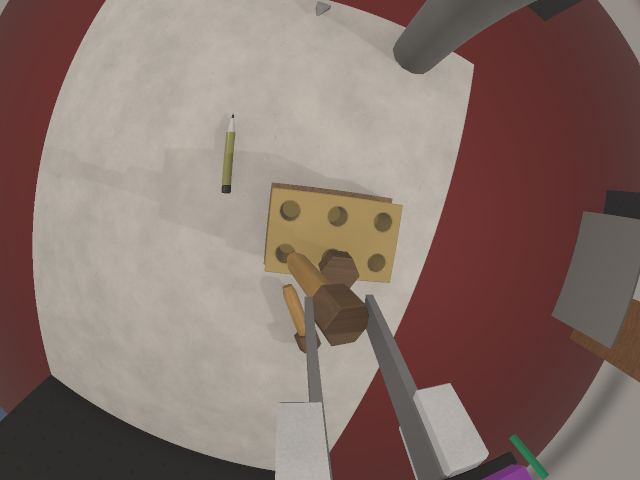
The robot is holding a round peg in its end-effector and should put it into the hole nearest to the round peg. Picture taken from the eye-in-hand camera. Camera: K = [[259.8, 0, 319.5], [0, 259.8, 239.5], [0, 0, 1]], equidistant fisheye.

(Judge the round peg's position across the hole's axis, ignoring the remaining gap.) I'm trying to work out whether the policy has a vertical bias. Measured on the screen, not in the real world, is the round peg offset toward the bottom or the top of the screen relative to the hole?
Top
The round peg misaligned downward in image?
No
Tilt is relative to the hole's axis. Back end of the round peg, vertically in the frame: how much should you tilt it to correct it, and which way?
11°, up
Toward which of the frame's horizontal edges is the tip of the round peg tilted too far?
Toward the top edge
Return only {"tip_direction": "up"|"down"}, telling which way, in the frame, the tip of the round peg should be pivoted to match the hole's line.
{"tip_direction": "down"}
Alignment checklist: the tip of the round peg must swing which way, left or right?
right
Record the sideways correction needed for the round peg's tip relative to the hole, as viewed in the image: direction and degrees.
Right, 19°
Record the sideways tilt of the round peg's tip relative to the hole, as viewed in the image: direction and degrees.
Left, 19°
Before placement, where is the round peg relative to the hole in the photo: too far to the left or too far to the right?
It's too far to the right.
